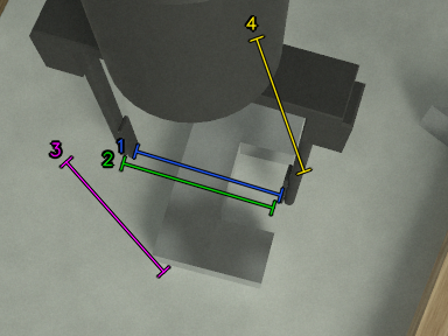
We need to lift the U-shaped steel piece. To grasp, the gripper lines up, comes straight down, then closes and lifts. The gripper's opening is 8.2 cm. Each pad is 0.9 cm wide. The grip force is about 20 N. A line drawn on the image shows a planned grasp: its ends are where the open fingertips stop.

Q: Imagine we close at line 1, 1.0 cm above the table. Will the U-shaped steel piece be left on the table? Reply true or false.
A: false
